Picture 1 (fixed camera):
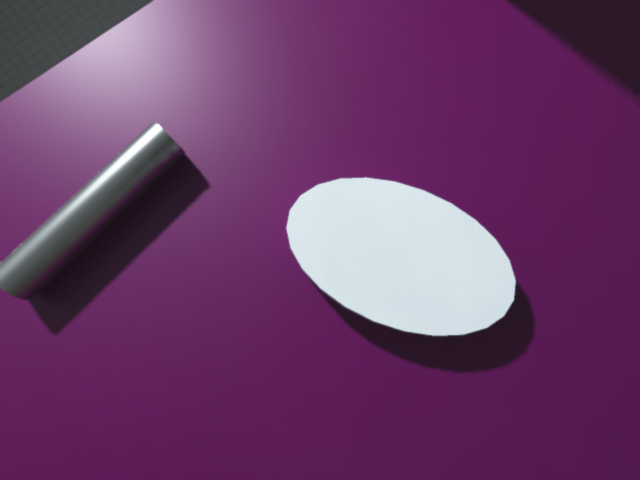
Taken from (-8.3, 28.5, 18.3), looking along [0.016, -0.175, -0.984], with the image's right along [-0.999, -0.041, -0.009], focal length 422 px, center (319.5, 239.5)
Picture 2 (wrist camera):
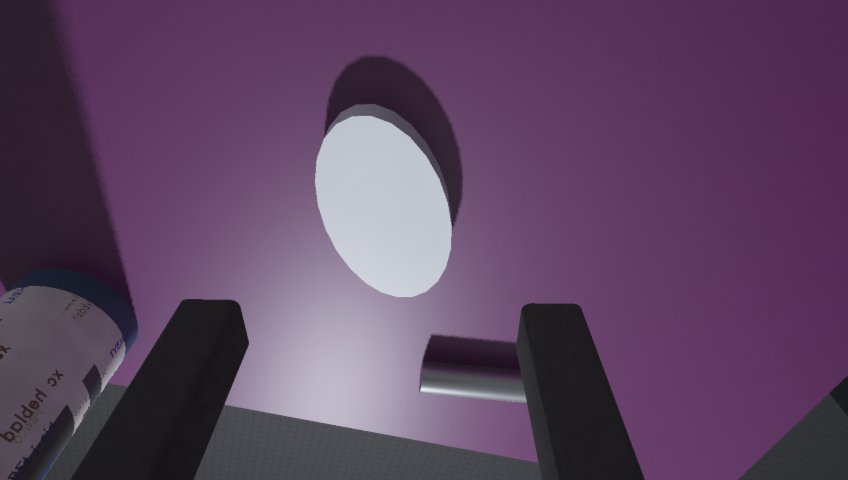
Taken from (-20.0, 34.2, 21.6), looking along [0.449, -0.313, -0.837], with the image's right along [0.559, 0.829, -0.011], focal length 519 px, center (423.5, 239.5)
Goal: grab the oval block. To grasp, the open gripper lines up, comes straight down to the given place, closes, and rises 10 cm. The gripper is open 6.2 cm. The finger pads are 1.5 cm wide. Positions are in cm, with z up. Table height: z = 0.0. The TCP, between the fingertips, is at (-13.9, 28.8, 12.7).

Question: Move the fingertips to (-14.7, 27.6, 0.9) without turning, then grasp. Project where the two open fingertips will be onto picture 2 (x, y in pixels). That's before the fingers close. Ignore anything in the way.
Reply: (296, 132) and (443, 134)

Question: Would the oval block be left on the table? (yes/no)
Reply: yes
